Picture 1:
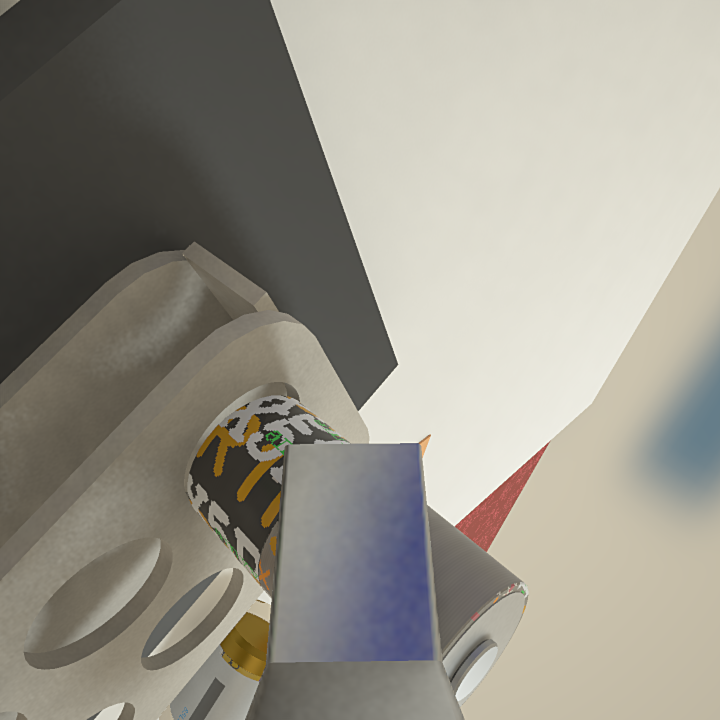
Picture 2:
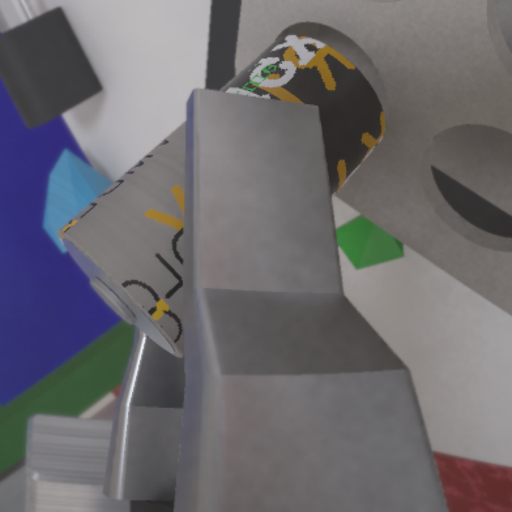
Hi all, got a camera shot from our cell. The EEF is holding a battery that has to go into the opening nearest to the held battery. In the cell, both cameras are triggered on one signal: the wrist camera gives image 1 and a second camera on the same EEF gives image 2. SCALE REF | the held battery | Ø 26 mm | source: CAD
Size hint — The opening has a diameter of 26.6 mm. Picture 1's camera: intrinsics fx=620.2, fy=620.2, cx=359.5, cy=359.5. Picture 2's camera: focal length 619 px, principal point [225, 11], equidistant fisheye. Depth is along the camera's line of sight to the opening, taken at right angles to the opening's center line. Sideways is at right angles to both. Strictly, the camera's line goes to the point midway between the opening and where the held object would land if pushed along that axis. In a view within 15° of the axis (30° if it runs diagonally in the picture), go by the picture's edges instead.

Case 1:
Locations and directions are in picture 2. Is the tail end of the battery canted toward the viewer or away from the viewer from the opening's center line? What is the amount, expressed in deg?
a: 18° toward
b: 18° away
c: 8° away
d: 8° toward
c
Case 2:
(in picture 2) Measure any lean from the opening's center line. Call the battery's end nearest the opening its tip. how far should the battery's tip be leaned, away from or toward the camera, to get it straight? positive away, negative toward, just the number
+8°
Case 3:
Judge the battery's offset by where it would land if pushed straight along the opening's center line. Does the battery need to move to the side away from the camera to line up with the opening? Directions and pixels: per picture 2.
Yes
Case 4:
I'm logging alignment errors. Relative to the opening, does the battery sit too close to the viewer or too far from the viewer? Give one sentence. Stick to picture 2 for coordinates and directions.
It sits too close to the viewer.
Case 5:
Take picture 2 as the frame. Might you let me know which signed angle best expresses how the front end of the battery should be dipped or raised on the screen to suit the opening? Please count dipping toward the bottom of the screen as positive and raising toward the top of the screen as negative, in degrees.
+6°
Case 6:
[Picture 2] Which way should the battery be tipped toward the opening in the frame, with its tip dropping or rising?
dropping
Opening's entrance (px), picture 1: [246, 444]
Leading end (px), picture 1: [252, 458]
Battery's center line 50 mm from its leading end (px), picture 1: [469, 666]
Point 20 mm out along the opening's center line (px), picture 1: [325, 514]
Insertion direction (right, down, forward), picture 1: [-0.74, -0.52, 0.44]
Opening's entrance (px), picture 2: [326, 88]
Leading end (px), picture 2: [324, 94]
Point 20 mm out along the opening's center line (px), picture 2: [253, 146]
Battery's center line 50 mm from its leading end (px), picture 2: [116, 297]
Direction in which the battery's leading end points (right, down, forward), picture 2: [0.67, -0.54, 0.51]
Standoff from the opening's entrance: 2.2 mm
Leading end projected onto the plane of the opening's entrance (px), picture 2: [332, 88]
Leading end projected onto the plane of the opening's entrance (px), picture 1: [244, 450]
